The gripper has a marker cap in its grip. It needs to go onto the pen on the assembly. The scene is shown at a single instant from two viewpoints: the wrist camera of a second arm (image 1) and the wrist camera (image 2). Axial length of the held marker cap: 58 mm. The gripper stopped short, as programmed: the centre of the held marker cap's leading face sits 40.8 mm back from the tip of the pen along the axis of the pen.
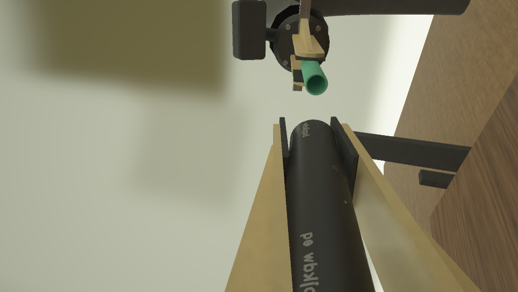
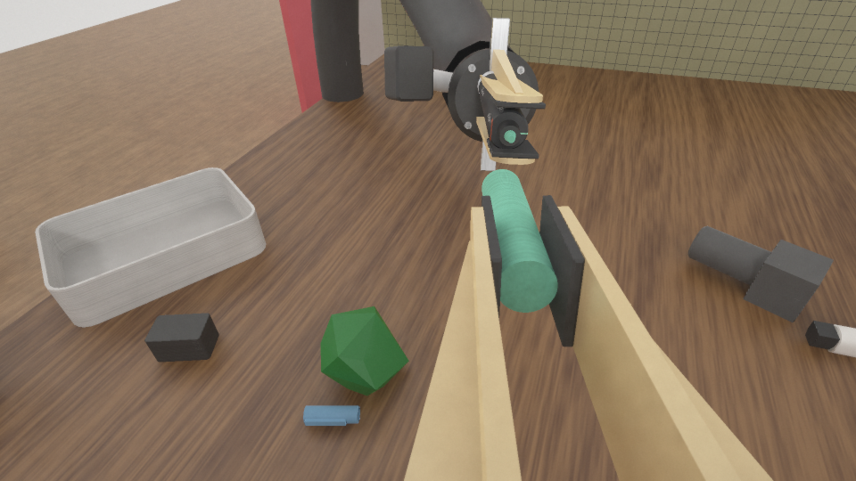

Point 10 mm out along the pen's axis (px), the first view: (310, 118)
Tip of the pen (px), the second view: (511, 139)
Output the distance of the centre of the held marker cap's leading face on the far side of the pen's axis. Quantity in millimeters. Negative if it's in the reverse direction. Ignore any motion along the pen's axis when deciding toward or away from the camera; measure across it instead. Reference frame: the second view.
0.5
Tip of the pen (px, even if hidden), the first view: (311, 127)
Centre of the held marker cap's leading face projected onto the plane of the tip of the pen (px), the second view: (492, 147)
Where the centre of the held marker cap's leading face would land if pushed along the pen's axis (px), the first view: (321, 110)
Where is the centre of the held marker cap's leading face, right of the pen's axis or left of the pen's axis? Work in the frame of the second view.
Left
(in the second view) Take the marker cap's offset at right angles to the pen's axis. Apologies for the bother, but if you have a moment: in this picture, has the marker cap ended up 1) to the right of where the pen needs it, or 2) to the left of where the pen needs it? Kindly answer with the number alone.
2
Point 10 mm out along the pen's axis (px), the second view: (514, 147)
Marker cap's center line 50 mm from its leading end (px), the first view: (309, 65)
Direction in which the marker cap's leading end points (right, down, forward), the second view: [0.06, -0.44, 0.90]
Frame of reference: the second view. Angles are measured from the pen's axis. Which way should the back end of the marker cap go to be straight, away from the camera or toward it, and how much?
Away from the camera, 2 degrees.
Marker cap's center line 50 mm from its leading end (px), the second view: (521, 268)
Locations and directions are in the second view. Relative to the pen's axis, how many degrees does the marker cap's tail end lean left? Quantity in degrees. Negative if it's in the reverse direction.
-1
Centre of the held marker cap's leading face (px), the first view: (316, 84)
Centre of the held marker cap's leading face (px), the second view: (501, 187)
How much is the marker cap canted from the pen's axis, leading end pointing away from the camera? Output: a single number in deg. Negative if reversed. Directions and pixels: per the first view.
1
